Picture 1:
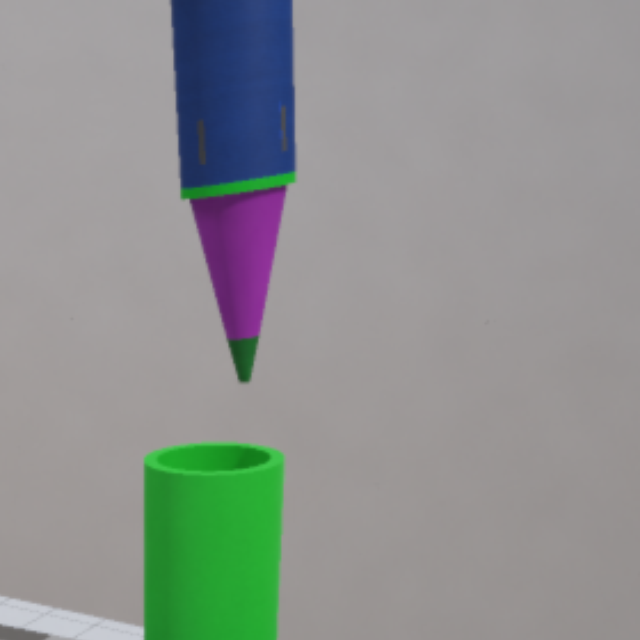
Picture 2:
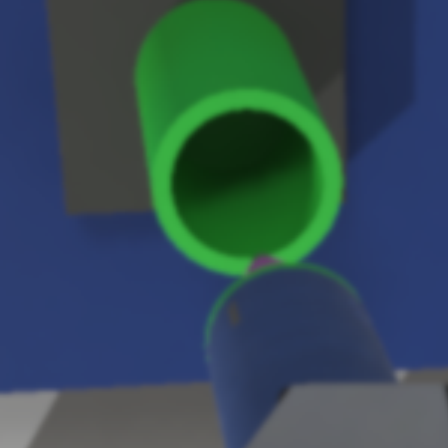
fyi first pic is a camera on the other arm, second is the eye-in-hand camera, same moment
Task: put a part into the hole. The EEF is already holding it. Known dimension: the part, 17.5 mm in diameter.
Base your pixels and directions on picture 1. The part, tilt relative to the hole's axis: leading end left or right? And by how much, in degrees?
right, 4°
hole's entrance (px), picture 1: (212, 457)
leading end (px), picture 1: (244, 382)
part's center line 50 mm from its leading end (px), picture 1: (232, 59)
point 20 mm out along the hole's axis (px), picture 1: (215, 341)
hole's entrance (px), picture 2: (247, 184)
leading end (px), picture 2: (261, 259)
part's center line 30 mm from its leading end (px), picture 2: (288, 341)
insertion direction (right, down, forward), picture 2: [-0.17, -0.52, 0.84]
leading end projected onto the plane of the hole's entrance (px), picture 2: (251, 223)
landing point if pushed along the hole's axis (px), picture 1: (242, 455)

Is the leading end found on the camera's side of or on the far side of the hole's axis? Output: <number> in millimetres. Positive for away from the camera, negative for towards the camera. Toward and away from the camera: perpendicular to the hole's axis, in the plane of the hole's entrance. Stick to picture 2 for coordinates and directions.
5
